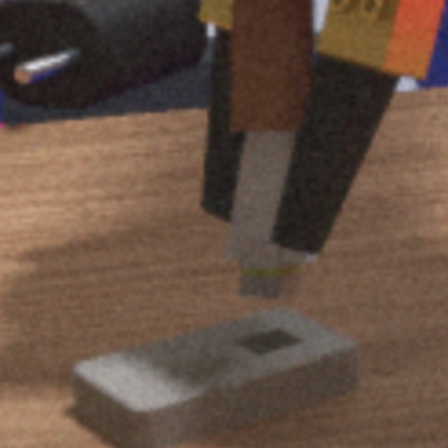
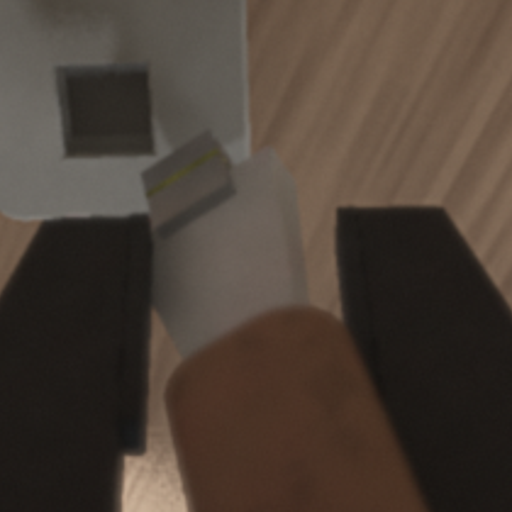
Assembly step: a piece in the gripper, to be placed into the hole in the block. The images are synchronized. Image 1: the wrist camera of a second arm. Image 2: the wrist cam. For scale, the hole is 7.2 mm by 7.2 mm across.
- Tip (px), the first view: x=269, y=296
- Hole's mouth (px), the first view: x=269, y=340
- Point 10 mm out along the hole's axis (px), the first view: x=264, y=272
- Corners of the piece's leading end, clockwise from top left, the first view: x=239, y=296, x=261, y=293, x=299, y=295, x=278, y=298
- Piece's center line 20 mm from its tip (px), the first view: x=271, y=156
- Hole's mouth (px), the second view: x=104, y=110
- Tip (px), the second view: x=195, y=177
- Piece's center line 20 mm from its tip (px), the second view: x=247, y=339
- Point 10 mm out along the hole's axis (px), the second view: x=90, y=153
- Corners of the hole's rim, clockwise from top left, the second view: x=53, y=66, x=147, y=63, x=153, y=152, x=64, y=155
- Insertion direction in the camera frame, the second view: [-0.02, -0.49, 0.87]
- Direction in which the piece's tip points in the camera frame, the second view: [-0.21, -0.63, 0.75]
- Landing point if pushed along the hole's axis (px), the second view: x=196, y=161
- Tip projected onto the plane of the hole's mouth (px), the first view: x=271, y=320
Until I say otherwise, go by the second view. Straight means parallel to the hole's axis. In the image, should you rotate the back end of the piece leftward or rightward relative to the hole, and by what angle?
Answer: Leftward, 13°
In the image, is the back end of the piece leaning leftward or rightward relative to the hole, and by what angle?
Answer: Rightward, 13°
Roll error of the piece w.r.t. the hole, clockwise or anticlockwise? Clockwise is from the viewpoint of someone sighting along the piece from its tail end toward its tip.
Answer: Anticlockwise
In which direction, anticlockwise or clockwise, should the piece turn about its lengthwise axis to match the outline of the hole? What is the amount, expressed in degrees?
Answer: 30 degrees clockwise
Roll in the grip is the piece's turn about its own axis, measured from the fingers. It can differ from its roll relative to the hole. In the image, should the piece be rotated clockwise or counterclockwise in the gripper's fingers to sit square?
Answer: clockwise
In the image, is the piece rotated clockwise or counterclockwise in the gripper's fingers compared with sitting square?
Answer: counterclockwise
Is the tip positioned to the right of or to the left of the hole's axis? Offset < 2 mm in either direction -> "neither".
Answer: Right
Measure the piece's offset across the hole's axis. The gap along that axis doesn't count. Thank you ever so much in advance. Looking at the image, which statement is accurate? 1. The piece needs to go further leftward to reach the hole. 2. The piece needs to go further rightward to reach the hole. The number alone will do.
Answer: 1
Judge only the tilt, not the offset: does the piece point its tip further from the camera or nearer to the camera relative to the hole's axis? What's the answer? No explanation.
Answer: Nearer
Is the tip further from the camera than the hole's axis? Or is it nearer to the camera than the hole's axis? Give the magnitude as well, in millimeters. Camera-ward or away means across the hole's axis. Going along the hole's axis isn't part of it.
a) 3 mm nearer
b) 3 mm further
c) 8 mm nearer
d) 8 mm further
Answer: b
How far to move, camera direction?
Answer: 3 mm toward the camera.
